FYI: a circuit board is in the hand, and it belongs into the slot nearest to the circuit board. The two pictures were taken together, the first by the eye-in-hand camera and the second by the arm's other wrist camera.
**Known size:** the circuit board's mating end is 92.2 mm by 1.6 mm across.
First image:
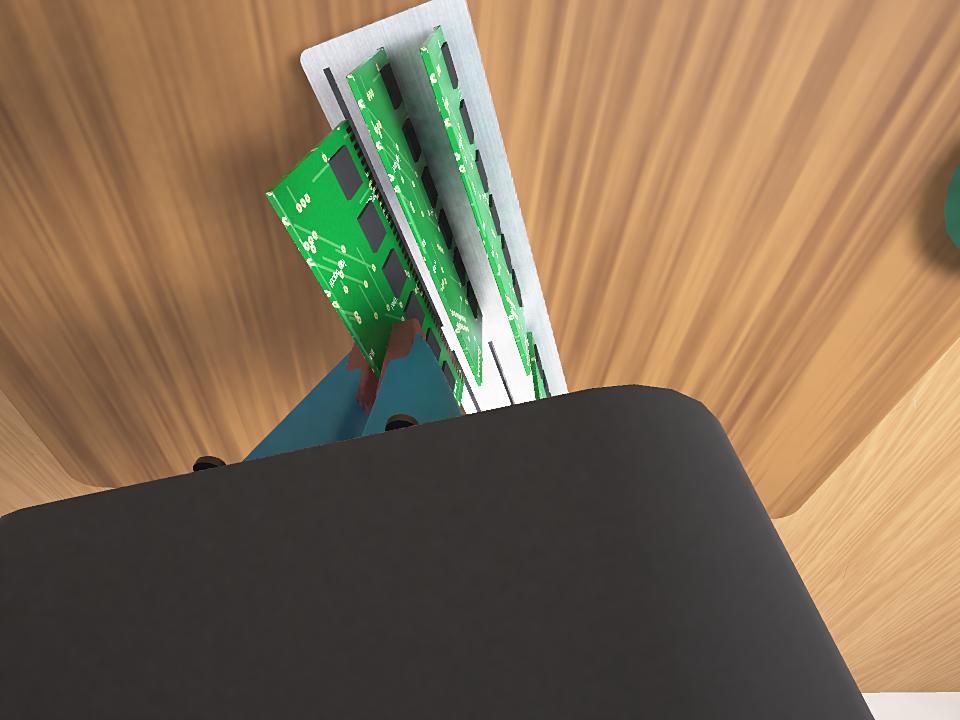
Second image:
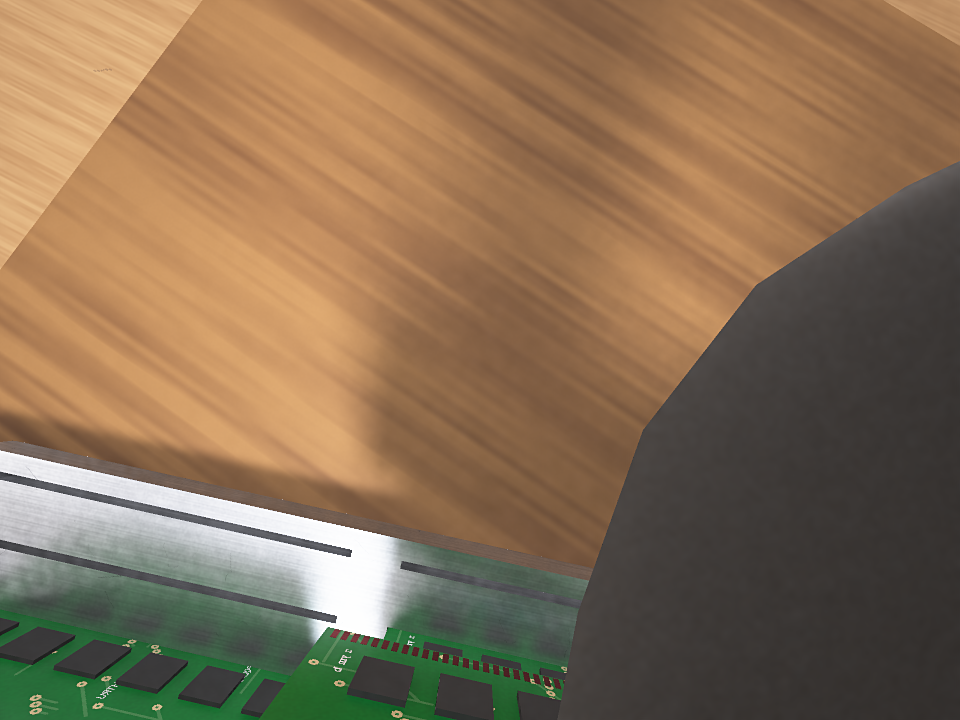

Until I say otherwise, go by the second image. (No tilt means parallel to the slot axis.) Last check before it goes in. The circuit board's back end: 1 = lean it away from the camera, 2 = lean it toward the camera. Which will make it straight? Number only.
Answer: 1
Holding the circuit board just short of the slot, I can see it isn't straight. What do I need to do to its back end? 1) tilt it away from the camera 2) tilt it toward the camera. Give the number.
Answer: 1
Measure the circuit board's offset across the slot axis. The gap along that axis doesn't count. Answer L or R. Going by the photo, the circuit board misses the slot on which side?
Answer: L
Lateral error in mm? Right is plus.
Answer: -11.6 mm
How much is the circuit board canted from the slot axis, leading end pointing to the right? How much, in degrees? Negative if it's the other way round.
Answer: -2.6
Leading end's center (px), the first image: (415,275)
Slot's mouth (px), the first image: (394,220)
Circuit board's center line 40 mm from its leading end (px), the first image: (384,362)
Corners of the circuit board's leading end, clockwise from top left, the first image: (346,130), (352,128), (462,375), (458,375)
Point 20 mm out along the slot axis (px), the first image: (384,248)
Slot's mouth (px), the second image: (583,605)
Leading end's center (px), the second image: (553,681)
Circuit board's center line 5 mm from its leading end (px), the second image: (558,696)
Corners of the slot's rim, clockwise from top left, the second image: (409,562), (762,640), (761,649), (407,570)
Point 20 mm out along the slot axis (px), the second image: (604,650)
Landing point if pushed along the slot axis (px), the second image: (540,623)
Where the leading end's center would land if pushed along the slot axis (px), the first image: (422,241)
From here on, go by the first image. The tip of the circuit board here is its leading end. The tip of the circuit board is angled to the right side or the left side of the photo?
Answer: It is angled to the right side.
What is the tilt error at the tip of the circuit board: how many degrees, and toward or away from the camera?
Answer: 3.0° toward the camera
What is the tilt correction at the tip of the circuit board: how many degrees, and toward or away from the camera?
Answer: 3.0° away from the camera
